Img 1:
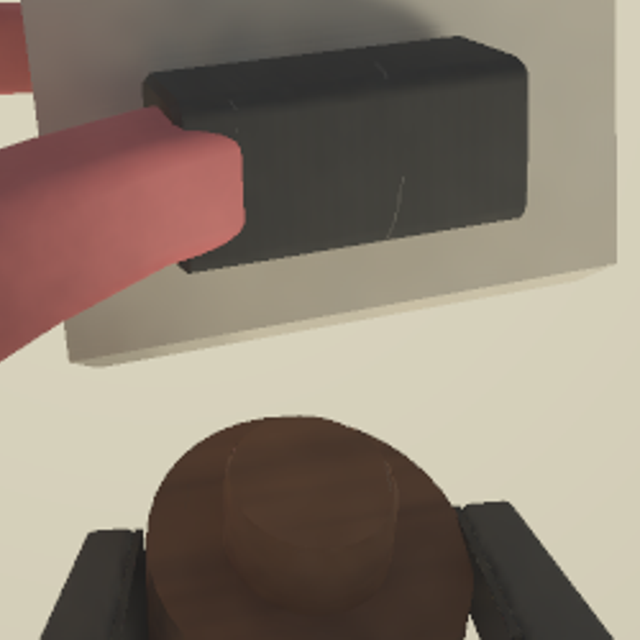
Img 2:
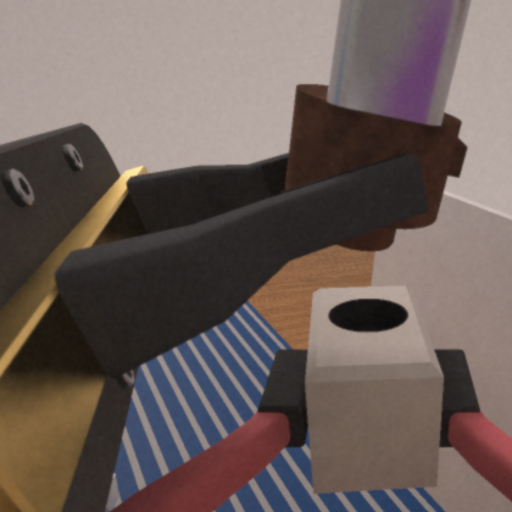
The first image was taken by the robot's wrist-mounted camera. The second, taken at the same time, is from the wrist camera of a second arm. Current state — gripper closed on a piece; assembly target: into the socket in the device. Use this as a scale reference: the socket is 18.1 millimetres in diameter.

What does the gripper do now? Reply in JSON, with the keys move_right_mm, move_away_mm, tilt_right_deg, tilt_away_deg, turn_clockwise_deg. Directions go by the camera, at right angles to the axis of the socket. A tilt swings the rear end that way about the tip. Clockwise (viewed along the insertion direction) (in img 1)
{"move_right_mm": 3.6, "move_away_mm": 3.9, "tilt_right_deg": 7, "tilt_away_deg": -10, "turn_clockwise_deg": 0}
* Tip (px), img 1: (310, 476)
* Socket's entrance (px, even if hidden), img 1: (334, 256)
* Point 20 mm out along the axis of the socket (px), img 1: (348, 450)
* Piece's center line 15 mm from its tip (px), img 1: (302, 591)
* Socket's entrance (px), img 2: (368, 314)
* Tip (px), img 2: (355, 236)
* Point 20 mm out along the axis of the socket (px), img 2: (367, 229)
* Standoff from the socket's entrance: 19.9 mm
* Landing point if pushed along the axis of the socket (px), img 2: (357, 323)
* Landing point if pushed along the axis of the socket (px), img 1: (295, 278)
